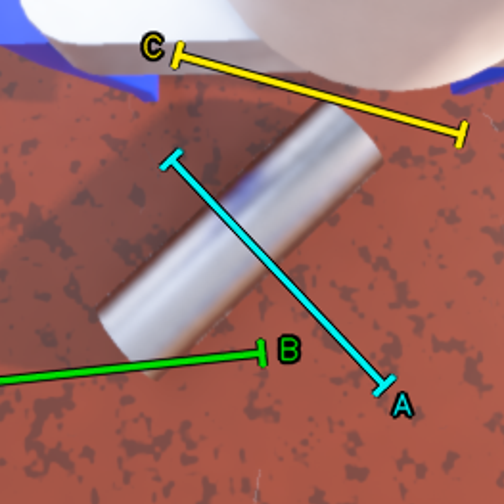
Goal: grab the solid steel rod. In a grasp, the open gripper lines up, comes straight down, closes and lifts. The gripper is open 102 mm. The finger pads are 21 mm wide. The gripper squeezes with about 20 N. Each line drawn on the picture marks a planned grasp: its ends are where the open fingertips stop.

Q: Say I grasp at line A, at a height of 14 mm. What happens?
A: It's held firmly, and lifts cleanly.
